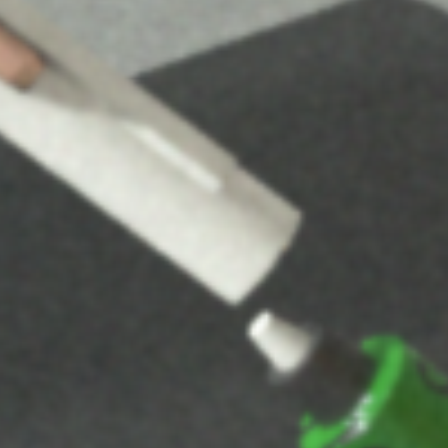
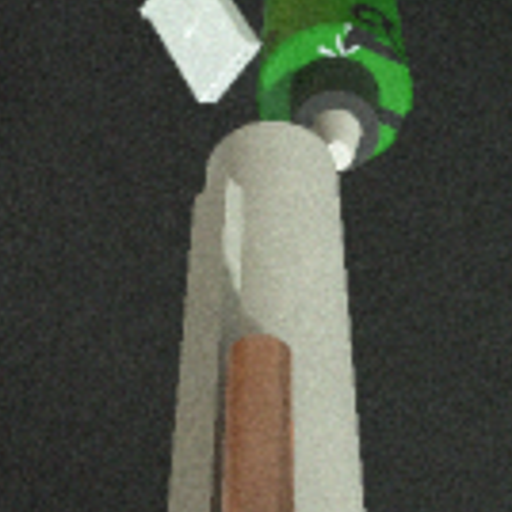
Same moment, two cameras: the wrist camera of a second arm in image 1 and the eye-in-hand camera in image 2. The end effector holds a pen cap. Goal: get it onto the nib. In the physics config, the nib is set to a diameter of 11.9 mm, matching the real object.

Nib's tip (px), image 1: x=259, y=324
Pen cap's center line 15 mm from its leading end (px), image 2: x=272, y=266
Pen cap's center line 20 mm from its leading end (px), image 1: x=143, y=167
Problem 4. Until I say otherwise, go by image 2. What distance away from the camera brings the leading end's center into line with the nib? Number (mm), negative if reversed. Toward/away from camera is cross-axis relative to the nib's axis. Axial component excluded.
0.4
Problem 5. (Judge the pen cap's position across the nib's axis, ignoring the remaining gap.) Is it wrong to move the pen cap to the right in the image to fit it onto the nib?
No
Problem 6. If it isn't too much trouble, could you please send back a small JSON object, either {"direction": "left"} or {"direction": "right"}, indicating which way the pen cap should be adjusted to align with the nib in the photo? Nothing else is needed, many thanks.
{"direction": "right"}
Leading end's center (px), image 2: x=271, y=173
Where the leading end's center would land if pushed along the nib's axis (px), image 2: x=273, y=152
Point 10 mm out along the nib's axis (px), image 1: x=201, y=280
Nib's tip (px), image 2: x=337, y=156
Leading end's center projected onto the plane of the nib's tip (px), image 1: x=295, y=281
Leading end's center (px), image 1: x=267, y=259
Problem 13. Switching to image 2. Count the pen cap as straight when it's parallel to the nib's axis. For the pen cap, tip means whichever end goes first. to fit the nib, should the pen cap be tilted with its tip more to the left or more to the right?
right
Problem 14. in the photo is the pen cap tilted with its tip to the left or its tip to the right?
left
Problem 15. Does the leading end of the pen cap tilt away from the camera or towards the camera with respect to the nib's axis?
Towards
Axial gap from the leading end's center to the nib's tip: 5.0 mm
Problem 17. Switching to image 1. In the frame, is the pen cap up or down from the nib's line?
It's up from the line in the frame.
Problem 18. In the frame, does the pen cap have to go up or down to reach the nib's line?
It has to go down in the frame.
